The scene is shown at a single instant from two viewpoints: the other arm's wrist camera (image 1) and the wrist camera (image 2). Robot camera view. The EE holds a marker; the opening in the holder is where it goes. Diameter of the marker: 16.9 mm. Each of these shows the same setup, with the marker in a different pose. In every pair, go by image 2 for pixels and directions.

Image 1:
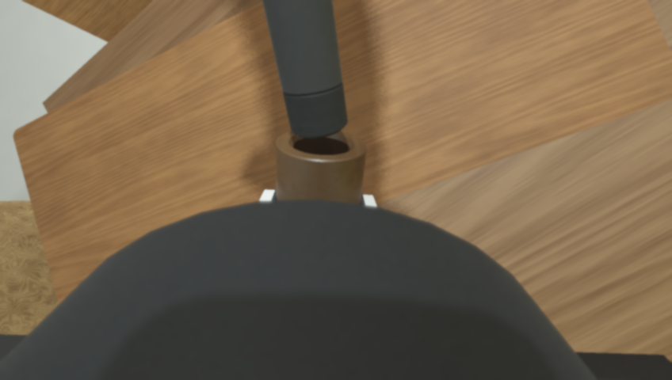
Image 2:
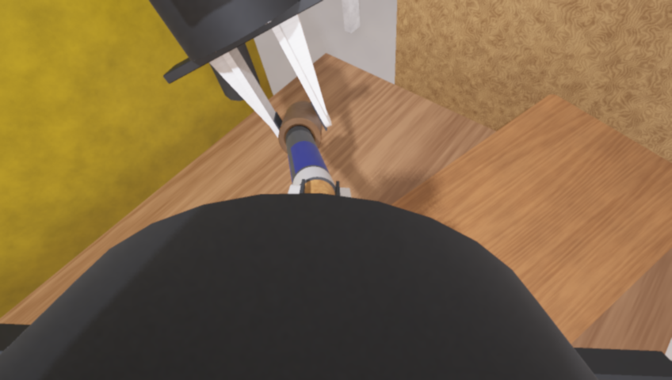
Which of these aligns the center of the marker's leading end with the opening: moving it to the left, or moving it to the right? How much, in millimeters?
right, 0.4 mm
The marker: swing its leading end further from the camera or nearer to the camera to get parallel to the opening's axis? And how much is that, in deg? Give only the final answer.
nearer, 11 degrees
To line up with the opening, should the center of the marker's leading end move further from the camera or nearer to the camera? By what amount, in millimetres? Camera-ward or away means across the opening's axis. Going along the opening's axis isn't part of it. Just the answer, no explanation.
further, 1.8 mm
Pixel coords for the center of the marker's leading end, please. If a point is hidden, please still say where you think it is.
(298, 139)
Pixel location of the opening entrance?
(299, 138)
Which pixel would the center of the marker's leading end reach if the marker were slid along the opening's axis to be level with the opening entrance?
(299, 136)

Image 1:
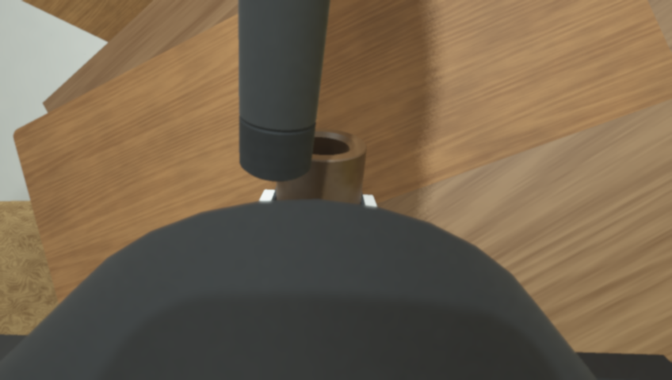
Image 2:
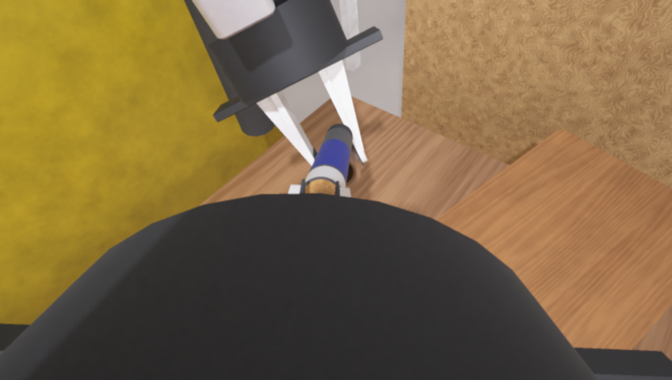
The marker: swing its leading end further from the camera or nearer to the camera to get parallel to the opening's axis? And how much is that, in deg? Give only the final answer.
nearer, 3 degrees
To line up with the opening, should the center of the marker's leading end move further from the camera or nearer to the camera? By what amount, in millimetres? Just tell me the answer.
further, 26.5 mm
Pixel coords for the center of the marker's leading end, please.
(339, 136)
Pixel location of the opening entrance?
(340, 173)
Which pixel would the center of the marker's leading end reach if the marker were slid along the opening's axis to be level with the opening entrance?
(339, 135)

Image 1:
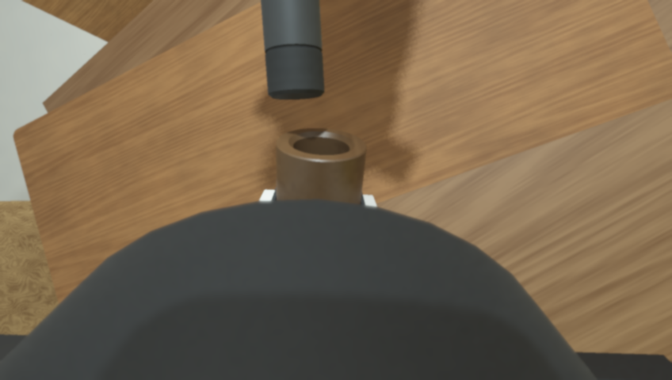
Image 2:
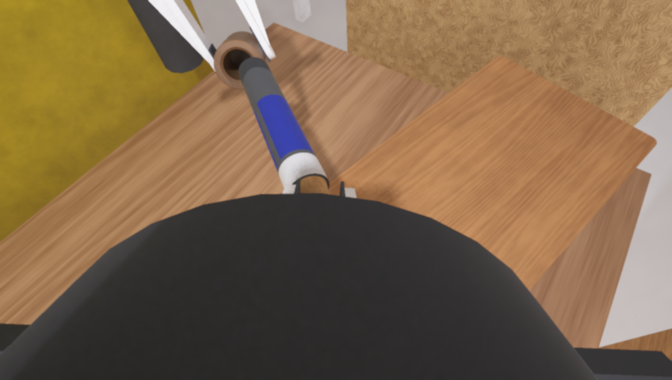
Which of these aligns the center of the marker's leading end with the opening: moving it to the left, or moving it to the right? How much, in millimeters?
left, 9.4 mm
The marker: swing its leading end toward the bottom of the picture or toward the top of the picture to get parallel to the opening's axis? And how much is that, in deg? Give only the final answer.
down, 16 degrees
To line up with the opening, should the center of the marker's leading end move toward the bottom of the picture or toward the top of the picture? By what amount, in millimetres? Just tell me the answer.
up, 0.7 mm
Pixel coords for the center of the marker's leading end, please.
(253, 71)
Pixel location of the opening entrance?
(238, 65)
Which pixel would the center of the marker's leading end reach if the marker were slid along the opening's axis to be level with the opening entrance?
(255, 66)

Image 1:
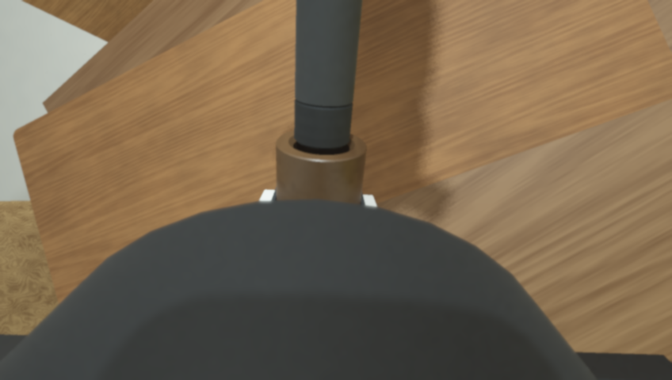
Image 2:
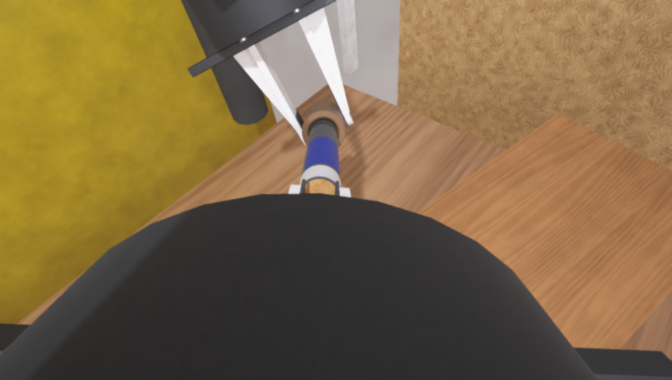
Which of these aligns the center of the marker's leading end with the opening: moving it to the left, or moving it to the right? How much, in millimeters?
0.0 mm
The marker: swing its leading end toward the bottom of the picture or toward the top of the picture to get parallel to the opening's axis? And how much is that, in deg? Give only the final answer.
0 degrees
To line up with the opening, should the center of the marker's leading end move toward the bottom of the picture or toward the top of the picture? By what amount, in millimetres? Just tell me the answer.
0.0 mm
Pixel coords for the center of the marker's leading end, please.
(323, 132)
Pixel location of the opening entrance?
(323, 132)
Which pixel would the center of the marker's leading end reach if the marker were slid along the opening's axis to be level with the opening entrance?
(323, 132)
